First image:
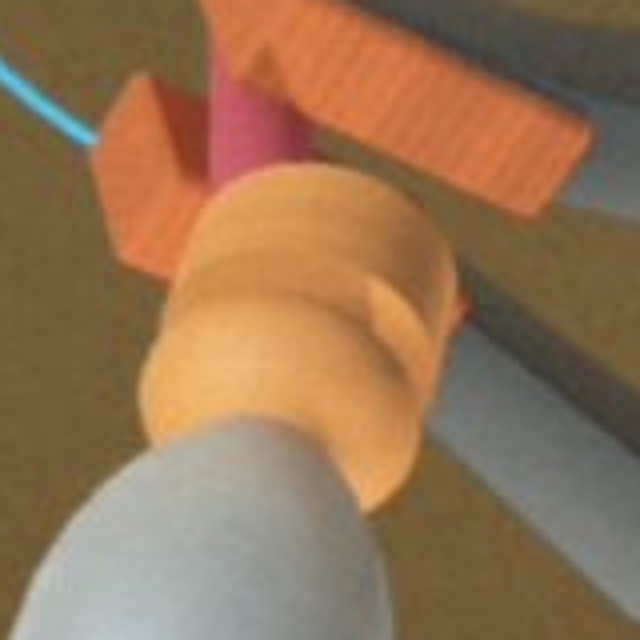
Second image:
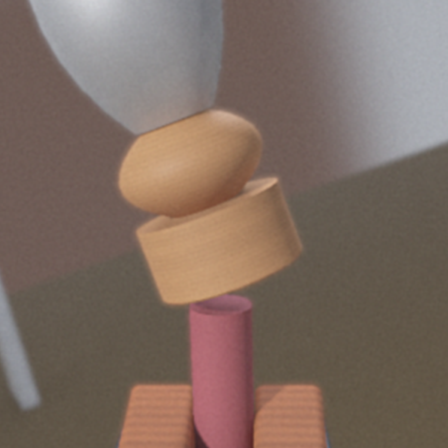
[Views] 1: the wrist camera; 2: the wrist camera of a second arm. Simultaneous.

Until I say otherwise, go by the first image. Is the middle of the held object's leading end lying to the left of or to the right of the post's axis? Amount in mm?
Right, 3 mm
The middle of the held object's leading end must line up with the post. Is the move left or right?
Left
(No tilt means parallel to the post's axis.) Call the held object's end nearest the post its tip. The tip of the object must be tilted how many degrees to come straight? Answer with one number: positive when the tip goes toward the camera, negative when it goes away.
-13°
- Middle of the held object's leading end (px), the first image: [322, 267]
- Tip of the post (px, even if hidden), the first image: [267, 236]
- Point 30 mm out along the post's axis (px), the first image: [280, 482]
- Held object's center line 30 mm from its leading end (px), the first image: [211, 632]
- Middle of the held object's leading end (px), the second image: [232, 274]
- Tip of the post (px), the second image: [220, 304]
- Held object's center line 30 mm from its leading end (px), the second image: [133, 11]
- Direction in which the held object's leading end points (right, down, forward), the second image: [0.35, 0.92, 0.16]
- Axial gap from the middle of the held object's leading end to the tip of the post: 4 mm
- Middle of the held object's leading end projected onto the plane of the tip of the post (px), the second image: [233, 313]
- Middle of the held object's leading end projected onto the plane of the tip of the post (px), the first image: [319, 236]
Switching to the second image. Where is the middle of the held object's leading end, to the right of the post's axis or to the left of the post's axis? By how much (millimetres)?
Right, 1 mm
